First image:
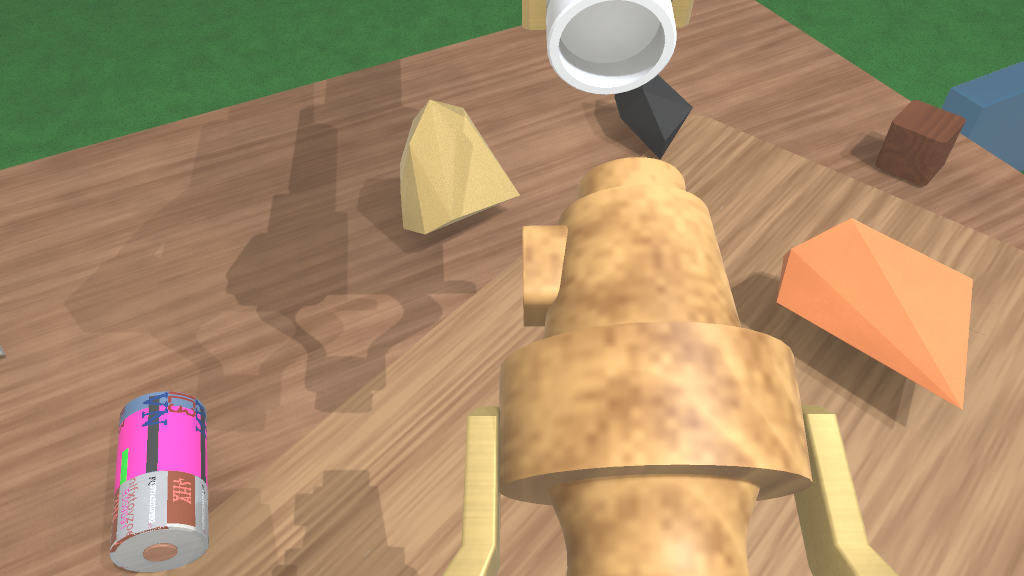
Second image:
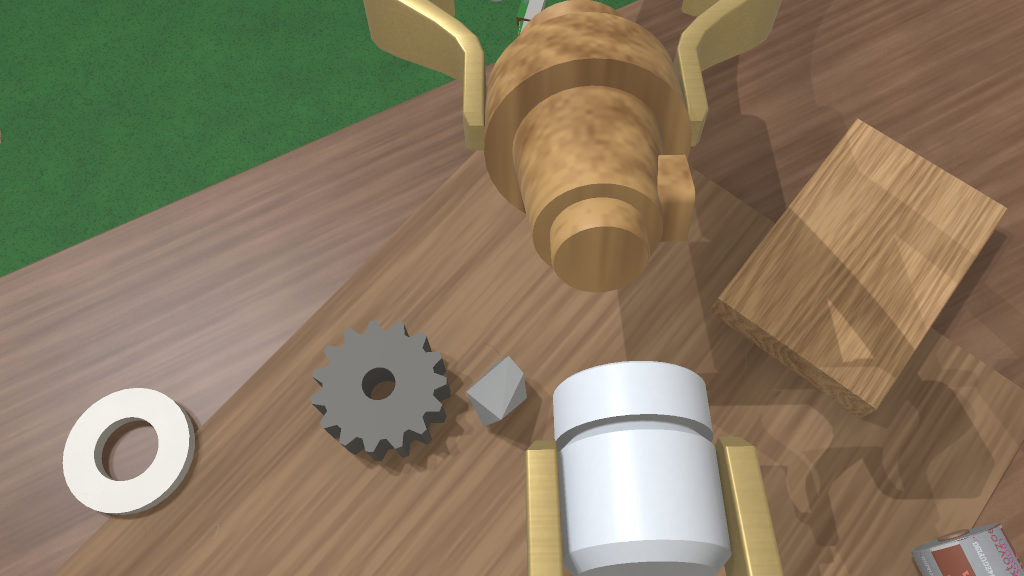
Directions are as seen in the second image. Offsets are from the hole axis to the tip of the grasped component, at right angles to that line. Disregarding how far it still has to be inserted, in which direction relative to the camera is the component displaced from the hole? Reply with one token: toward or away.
away
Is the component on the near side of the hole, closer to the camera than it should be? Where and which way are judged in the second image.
No
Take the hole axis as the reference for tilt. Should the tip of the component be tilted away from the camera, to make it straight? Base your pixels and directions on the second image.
Yes
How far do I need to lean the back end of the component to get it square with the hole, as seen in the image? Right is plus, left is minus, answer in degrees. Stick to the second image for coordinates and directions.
1.7°
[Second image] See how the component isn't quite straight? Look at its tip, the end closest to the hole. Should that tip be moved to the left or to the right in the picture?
Left
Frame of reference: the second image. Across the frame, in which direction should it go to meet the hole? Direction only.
right
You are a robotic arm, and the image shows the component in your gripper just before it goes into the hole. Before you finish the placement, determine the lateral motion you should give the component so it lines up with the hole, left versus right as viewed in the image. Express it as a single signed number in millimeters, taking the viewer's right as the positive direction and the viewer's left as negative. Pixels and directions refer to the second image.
+2.2 mm
